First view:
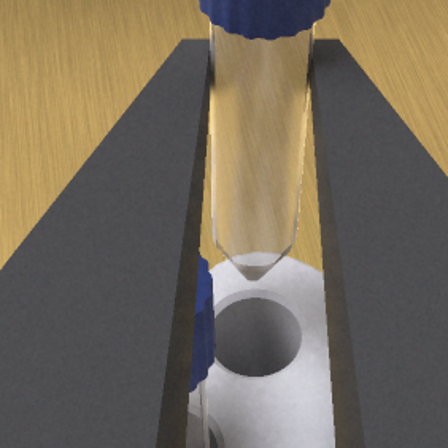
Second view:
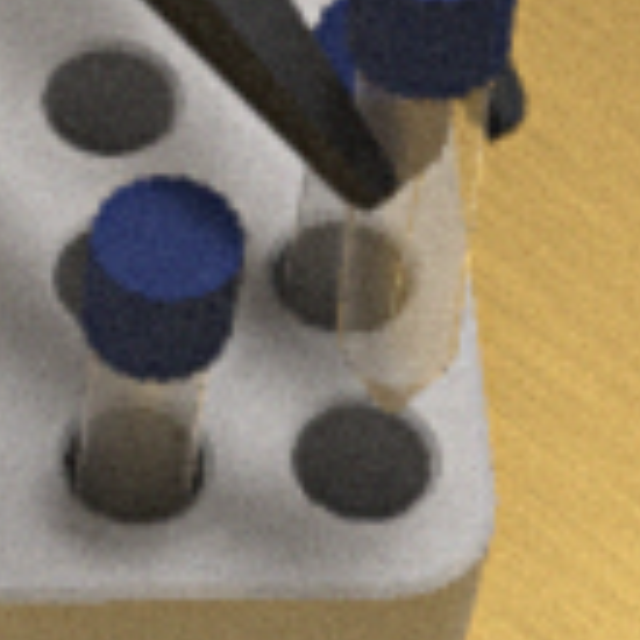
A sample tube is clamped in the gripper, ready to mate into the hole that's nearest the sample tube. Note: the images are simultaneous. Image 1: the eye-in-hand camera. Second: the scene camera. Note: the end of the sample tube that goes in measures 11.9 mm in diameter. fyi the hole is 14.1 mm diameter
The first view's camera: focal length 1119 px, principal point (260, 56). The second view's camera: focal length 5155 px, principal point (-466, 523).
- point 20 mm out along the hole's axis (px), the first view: (254, 250)
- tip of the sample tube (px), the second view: (391, 401)
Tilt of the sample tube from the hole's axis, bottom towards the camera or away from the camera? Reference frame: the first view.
away
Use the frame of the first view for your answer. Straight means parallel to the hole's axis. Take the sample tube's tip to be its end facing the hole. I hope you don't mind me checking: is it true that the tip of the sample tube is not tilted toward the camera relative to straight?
Yes
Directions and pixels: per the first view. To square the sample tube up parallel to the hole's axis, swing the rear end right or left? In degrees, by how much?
left, 1.4°
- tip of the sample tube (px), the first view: (252, 272)
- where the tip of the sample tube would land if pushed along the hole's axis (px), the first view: (253, 321)
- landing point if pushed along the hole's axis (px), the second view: (376, 469)
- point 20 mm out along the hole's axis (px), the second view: (386, 345)
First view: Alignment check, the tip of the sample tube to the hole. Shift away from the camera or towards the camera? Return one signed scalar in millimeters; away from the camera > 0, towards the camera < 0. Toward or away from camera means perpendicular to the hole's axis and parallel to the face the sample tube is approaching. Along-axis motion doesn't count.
-1.9
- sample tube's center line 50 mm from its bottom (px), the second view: (424, 77)
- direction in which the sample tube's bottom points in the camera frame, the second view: [0.08, 0.57, 0.82]
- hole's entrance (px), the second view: (362, 457)
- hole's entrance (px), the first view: (255, 332)
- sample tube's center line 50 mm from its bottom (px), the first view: (262, 28)
